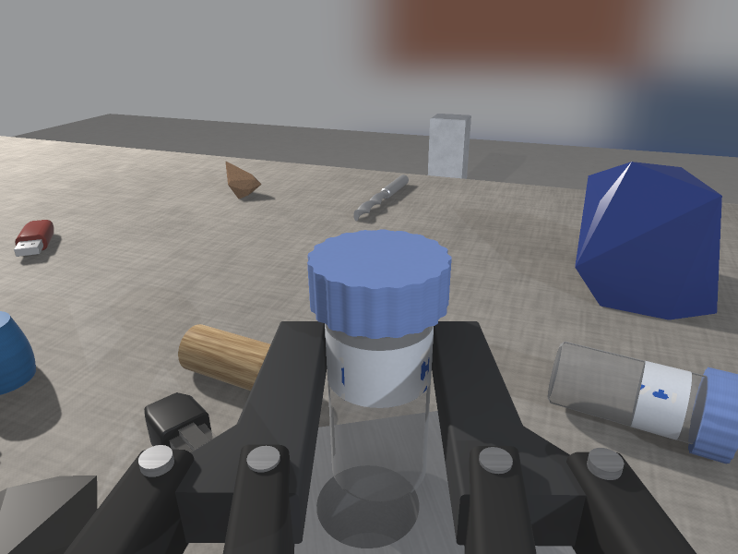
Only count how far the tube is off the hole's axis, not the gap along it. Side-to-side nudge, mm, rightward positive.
-2.6 mm

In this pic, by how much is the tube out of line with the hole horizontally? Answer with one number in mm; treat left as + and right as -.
-2.6 mm

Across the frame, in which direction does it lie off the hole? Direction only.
right

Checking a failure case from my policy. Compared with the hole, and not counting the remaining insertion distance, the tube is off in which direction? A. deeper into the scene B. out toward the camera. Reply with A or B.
A
